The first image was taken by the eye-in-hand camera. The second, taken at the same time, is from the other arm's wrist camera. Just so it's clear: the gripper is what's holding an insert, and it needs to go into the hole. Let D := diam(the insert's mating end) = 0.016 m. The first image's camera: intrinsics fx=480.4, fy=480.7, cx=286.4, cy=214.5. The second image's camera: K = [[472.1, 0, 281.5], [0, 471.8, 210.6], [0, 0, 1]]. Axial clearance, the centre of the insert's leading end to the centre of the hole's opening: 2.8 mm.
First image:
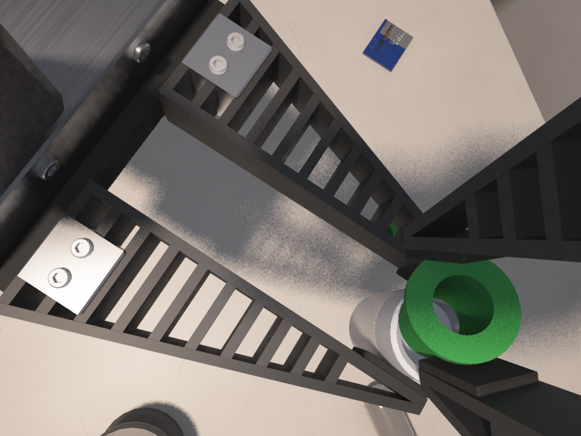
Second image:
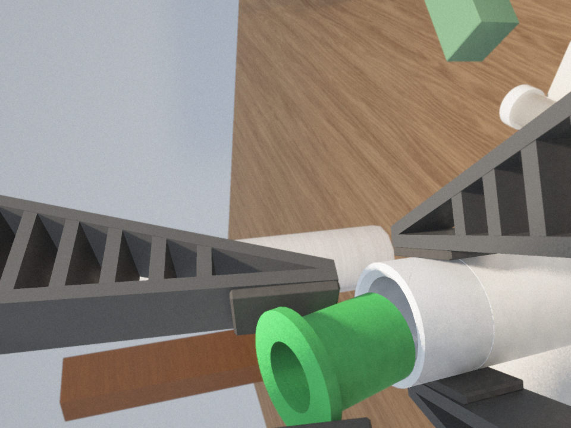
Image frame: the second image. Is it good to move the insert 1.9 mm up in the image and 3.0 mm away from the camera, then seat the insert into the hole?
No. Tilt the insert's tail end 9.3° up in the image and 7.3° away from the camera, pivoting on its leading end. Then make that move, and slide it straight in.

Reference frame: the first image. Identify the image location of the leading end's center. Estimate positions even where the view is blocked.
(433, 323)

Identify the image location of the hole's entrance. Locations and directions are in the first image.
(439, 334)

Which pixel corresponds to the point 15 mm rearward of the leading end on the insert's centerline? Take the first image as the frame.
(455, 309)

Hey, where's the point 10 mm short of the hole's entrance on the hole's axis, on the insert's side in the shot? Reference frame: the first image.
(458, 336)

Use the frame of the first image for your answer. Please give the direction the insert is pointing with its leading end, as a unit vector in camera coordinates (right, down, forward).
[0.00, 0.39, 0.92]

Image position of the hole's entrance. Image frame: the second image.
(384, 324)

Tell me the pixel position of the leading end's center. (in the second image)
(381, 335)

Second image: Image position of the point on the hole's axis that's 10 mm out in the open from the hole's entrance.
(336, 334)

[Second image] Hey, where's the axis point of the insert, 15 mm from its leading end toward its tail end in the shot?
(313, 366)

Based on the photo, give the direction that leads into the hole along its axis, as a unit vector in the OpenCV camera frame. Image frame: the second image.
[0.93, -0.09, 0.35]

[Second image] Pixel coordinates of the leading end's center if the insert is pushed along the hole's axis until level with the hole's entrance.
(394, 333)

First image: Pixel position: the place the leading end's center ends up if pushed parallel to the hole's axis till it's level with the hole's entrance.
(429, 322)

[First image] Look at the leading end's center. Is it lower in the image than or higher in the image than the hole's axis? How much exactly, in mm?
Higher, 2.5 mm

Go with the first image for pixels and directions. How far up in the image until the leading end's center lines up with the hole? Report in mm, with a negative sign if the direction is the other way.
-2.5

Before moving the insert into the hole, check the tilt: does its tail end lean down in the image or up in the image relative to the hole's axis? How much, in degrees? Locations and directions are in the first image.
Up, 10.6°
